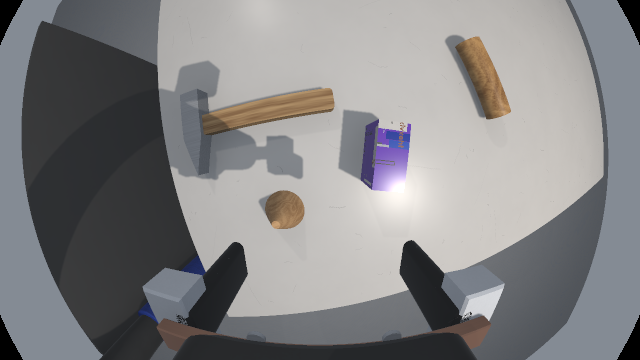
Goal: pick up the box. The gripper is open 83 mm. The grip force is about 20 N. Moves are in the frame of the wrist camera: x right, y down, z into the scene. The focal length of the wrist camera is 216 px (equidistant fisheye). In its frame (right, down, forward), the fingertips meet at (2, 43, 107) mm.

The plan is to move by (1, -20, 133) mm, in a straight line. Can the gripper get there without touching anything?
No.

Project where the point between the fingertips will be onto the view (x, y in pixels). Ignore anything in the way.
(322, 200)
